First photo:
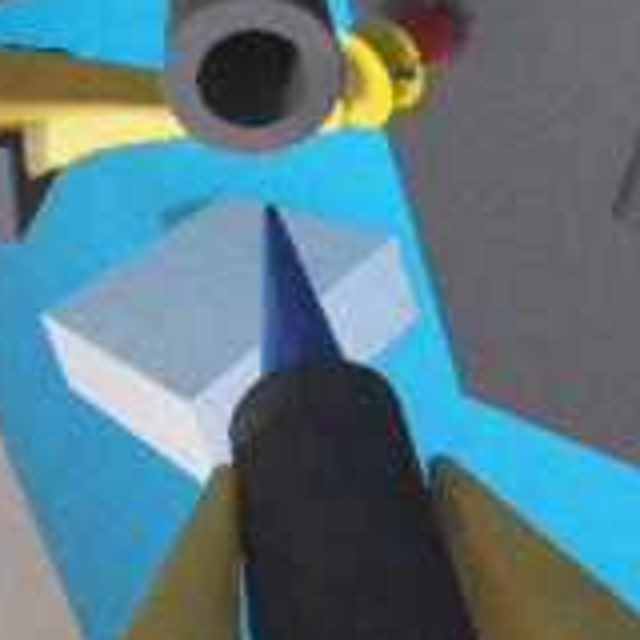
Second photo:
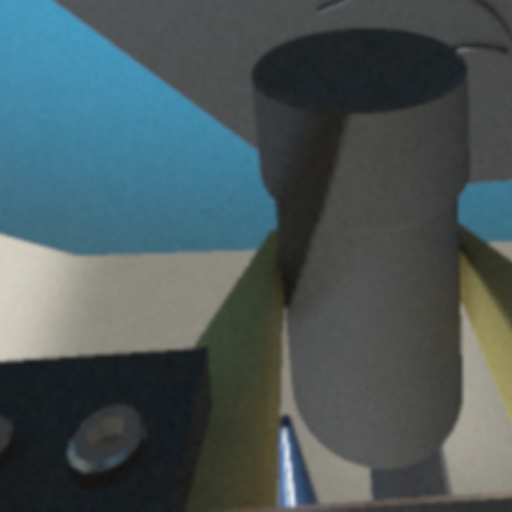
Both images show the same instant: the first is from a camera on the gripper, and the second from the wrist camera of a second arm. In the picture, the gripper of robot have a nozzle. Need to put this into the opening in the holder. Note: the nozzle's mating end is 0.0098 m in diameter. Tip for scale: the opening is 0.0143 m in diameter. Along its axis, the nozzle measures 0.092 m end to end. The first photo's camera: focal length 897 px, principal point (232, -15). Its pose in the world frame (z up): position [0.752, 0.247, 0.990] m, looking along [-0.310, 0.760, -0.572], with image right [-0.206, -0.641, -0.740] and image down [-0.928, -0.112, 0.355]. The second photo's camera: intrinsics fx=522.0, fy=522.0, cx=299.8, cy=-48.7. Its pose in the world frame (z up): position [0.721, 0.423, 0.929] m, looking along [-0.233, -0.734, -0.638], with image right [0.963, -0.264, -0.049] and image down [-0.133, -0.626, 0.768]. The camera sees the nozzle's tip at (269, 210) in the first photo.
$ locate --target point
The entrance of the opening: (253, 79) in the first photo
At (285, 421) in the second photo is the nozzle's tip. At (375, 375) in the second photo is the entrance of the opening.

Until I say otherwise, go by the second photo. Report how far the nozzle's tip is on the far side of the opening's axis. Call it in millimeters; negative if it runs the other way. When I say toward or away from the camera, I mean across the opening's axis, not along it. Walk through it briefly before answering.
The second photo: tip at (285, 421), opening at (375, 375)
The first photo: tip at (269, 210), opening at (253, 79)
Let g be the gap along the axis, d the offset away from the second photo's camera, and s the offset to the right in the second photo
s ≈ -13.3 mm
In the second photo it looks 5.4 mm out along the axis: 0.66 g - 0.75 d - 0.08 s = 5.4
In the first photo it looks 0.5 mm across the axis (right is positive): 0.99 d + 0.12 s = 0.5
Solving: g = 9.0 mm, d = 2.1 mm
Answer: 2.1
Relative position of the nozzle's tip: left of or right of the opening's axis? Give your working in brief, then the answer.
Tip at (285, 421), opening at (375, 375)
Gap along the axis ≈ 8.9 mm
Pushed straight in, it lands at (280, 369)
Its miss has a component of 94.2 px left
Scale that way ≈ 7.09 px/mm
Offset = 94.2 / 7.09 = 13.3 mm
Answer: Left
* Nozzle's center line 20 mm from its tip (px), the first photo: (295, 328)
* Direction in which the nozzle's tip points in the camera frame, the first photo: [-0.09, -0.37, 0.93]
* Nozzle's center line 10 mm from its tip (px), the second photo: (293, 472)
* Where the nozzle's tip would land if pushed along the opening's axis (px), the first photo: (265, 167)
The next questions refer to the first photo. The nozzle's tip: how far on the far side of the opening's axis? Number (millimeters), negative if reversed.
13.4
